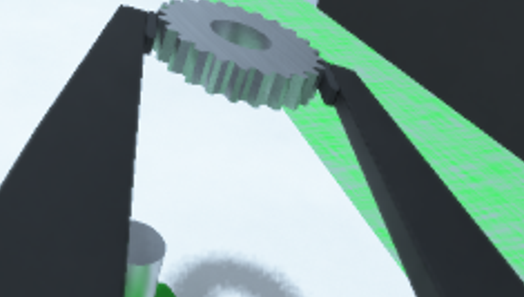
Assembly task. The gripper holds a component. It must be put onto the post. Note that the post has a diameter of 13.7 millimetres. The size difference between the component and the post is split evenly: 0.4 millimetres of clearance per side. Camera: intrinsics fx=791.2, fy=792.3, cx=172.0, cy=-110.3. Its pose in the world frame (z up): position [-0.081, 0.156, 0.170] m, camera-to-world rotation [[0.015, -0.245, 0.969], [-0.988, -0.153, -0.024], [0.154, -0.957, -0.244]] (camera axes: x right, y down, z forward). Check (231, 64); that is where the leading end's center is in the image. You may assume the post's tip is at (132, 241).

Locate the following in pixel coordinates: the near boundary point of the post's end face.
(125, 263)
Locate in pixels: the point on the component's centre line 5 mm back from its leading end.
(238, 44)
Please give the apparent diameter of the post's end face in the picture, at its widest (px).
69
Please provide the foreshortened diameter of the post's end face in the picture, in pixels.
44
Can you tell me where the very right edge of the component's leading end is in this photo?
(305, 89)
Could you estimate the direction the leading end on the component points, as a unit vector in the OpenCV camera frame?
[-0.29, 0.94, 0.19]
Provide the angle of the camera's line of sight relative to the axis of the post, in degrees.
54
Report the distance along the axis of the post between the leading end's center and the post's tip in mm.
30.4 mm
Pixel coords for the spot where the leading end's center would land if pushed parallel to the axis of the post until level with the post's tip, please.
(200, 184)
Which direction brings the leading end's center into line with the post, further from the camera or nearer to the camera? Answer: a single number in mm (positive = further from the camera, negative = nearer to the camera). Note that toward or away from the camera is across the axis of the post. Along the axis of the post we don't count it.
-26.4
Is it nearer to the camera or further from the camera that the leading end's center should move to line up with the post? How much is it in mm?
26.4 mm nearer
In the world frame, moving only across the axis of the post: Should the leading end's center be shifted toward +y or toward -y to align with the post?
+y
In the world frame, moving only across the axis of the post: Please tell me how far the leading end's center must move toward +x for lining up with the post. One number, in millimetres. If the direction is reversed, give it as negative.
-24.7
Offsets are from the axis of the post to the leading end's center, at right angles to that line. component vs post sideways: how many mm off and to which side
11.1 mm, right
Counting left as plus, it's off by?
-11.1 mm
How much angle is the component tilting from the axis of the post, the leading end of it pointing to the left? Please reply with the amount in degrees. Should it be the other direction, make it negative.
4
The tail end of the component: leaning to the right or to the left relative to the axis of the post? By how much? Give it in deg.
4° right
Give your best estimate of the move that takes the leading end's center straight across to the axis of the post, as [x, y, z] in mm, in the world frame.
[-24.7, 14.5, 1.9]
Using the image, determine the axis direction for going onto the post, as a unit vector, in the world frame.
[-0.04, 0.06, -1.00]
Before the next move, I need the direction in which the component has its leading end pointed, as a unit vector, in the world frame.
[-0.05, 0.14, -0.99]
